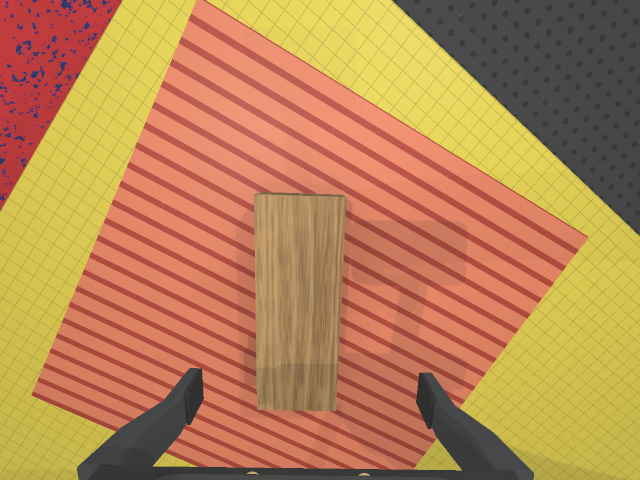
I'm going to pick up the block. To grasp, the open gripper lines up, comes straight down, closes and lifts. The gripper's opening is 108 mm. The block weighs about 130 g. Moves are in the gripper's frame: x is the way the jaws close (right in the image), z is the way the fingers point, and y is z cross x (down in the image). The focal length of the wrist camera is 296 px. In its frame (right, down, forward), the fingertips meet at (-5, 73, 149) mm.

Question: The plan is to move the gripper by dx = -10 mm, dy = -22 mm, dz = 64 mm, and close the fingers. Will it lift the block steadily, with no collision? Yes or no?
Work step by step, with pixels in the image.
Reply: Open fingertips: (221, 292) and (376, 296)
Their height above the table: 5 mm
Way in: clear.
The fingers overlap it by 22 mm from their tips.
Width at the pads: 52 mm
Once gripped, the pads press on it head-on.
Weight: about 130 g
Center of mass: (299, 302), 3 mm horizontally from the middle of where it's gripped
The pads can hold that.
Answer: Yes
